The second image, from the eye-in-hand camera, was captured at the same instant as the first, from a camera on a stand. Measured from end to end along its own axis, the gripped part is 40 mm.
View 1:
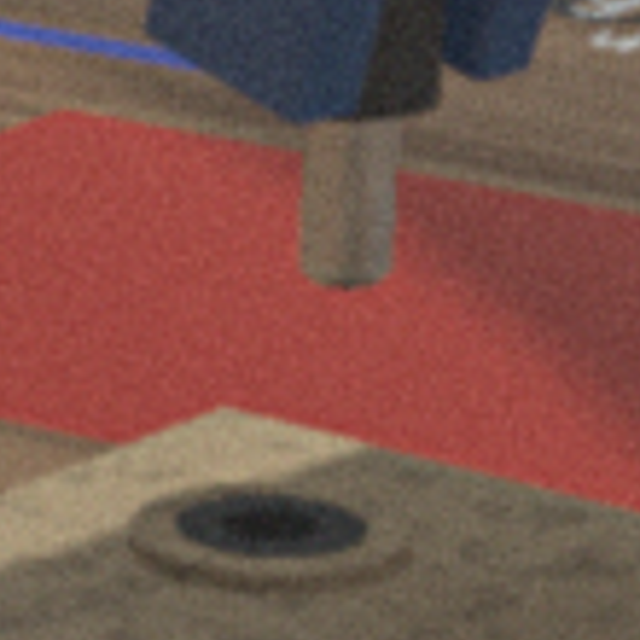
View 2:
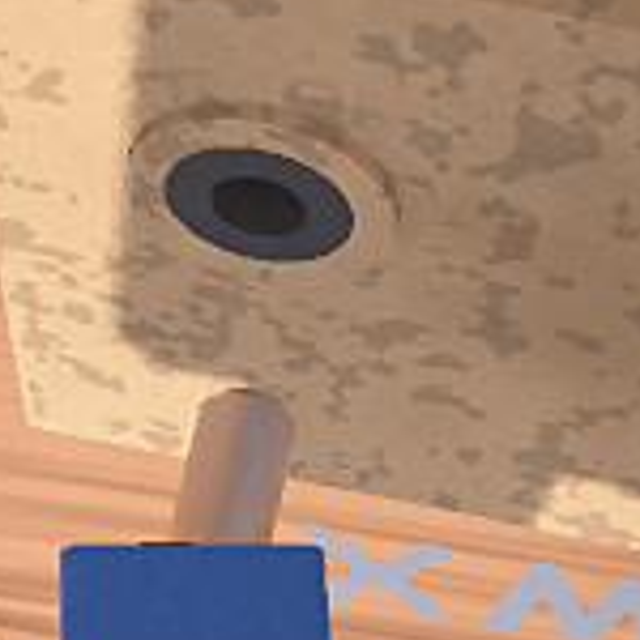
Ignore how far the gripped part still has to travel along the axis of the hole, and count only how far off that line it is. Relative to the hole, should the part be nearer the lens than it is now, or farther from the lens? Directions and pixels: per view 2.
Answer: Farther
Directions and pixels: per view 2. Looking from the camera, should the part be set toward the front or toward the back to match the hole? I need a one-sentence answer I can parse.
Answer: It should be set toward the back.
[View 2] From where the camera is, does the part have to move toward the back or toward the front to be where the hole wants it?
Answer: back
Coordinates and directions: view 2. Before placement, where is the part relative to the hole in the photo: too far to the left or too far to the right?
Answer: It's too far to the right.
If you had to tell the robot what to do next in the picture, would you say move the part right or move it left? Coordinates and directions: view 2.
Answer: I'd say move it left.
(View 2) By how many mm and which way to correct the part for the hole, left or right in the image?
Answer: 2 mm left
